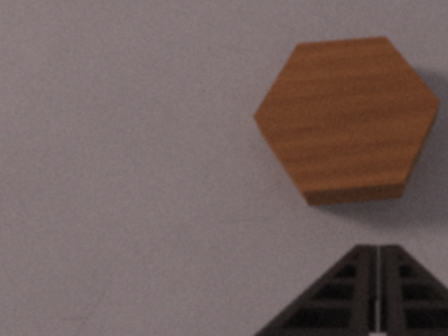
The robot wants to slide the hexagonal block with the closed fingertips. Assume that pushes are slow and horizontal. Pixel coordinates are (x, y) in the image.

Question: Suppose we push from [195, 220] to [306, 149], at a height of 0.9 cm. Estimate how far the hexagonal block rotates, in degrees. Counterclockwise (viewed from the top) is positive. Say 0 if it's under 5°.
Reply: 0
